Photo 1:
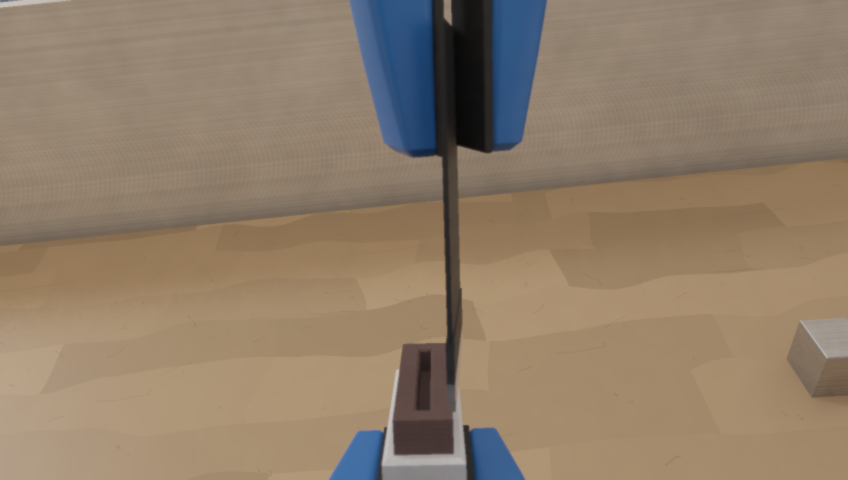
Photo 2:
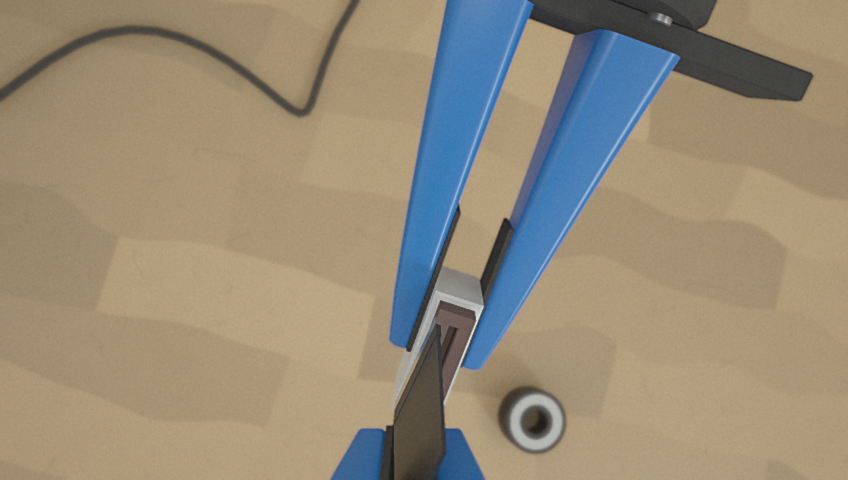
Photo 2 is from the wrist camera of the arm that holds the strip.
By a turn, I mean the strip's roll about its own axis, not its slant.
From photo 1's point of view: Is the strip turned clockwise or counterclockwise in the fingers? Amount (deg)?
clockwise, 24°

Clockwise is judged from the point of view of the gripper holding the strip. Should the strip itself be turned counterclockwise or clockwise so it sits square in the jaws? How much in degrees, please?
counterclockwise, 24°

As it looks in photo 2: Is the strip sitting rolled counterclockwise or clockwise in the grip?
clockwise

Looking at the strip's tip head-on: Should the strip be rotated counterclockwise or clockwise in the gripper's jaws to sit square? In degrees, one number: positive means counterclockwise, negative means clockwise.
-24
